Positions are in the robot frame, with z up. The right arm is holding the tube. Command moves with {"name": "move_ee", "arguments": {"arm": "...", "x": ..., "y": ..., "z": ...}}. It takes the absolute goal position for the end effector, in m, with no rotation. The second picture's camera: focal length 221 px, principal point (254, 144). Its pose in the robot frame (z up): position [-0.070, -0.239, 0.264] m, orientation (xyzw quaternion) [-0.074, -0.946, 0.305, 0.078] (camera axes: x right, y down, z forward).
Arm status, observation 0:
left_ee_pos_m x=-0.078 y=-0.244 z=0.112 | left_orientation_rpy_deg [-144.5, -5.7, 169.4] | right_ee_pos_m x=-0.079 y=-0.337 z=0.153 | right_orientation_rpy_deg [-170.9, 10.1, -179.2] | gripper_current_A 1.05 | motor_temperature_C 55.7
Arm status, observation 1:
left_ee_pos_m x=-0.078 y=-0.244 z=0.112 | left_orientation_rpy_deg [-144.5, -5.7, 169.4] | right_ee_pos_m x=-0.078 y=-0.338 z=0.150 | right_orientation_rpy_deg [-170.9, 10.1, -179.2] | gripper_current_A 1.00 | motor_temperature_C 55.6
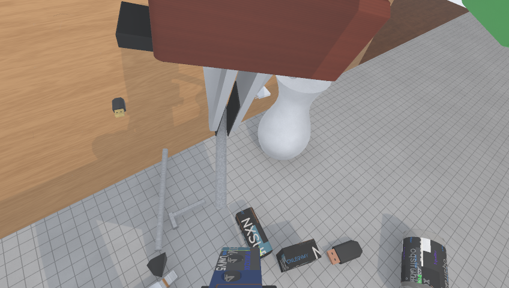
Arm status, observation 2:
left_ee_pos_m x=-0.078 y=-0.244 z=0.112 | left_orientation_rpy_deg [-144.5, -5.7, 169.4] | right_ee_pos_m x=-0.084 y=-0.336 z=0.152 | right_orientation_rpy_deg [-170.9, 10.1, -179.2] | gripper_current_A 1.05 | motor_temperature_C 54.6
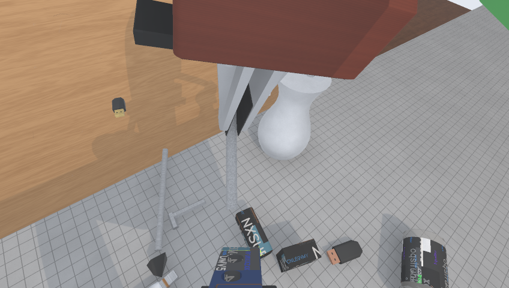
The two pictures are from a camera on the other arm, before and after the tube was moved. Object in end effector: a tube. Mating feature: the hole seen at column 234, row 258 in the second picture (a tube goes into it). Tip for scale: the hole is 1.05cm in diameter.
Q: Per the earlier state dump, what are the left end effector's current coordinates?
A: x=-0.078 y=-0.244 z=0.112

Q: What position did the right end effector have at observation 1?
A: x=-0.078 y=-0.338 z=0.150

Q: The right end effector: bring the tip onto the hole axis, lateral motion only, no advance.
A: {"name": "move_ee", "arguments": {"arm": "right", "x": -0.085, "y": -0.333, "z": 0.157}}
